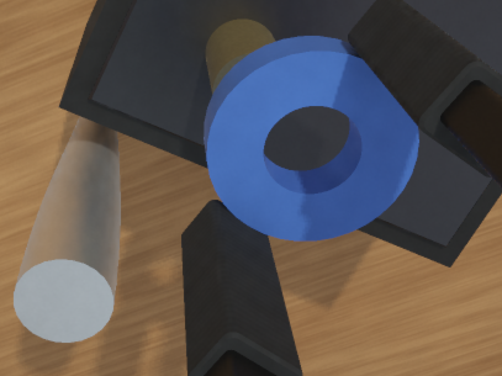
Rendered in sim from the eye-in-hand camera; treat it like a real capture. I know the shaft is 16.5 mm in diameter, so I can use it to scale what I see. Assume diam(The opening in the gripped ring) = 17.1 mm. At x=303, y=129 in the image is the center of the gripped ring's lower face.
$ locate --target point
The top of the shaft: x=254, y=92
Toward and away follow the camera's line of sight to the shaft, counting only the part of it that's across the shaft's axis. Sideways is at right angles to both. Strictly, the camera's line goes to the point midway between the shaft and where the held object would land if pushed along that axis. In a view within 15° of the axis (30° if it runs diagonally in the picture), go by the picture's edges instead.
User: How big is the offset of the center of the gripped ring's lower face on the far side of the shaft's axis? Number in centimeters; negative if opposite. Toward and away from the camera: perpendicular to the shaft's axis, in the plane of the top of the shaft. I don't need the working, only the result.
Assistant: 0.50

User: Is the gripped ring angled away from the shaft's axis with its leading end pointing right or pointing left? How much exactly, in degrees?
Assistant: 0°
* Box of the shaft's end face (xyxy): [212, 52, 295, 129]
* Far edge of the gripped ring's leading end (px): x=333, y=209
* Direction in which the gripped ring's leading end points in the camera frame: [-0.01, -0.33, 0.94]

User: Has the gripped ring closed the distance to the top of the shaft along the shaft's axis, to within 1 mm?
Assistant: No
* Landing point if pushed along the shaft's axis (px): x=291, y=102
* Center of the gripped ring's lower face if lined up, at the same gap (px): x=262, y=118
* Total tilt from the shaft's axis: 1°
